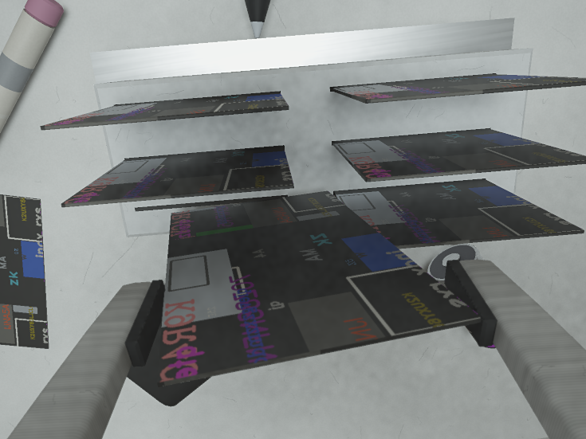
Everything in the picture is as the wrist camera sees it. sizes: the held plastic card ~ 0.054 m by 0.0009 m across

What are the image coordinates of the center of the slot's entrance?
[211, 203]
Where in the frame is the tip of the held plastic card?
[251, 202]
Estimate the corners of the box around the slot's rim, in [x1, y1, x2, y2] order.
[136, 195, 285, 211]
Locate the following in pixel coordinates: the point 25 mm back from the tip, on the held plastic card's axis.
[264, 226]
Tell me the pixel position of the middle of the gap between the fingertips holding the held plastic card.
[303, 280]
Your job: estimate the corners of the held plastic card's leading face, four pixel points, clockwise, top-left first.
[175, 212], [323, 191], [324, 193], [175, 214]
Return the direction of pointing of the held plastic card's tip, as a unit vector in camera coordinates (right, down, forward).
[-0.20, -0.34, 0.92]
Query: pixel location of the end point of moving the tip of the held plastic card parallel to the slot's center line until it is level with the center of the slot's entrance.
[252, 196]
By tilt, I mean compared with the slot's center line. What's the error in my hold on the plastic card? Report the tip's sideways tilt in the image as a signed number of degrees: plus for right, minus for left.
-9.1°
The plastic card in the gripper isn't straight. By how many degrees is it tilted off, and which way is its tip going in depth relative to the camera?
3.0°, tip away from the camera
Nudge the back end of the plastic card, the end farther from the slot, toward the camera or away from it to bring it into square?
Away from it
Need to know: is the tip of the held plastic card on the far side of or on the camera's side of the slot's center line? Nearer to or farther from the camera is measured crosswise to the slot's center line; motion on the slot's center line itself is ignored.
camera's side
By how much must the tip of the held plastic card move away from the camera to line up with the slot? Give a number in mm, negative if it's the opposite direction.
5.6
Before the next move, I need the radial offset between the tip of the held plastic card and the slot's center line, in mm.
14.6
